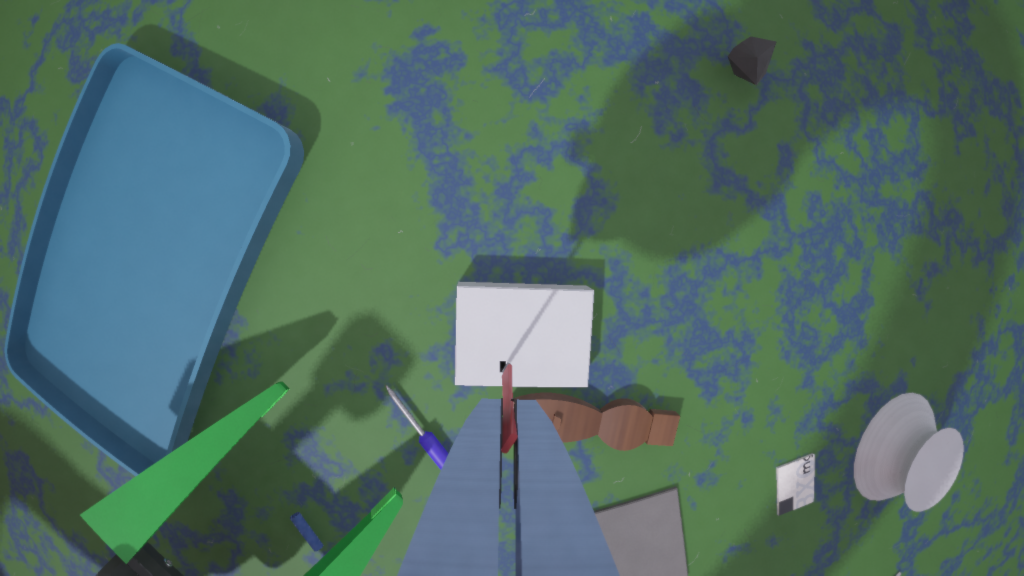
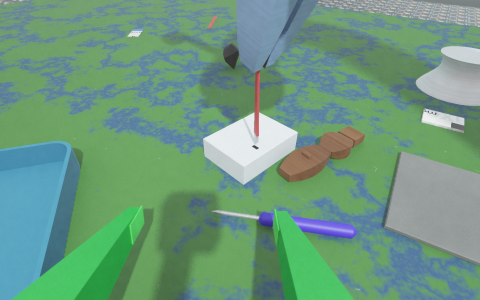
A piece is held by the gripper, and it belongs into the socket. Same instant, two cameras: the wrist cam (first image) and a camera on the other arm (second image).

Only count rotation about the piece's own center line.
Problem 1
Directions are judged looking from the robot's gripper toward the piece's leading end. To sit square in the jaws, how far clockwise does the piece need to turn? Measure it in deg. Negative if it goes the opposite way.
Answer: -28
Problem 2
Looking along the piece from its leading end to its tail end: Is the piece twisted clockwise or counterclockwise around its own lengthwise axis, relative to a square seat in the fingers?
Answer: Counterclockwise
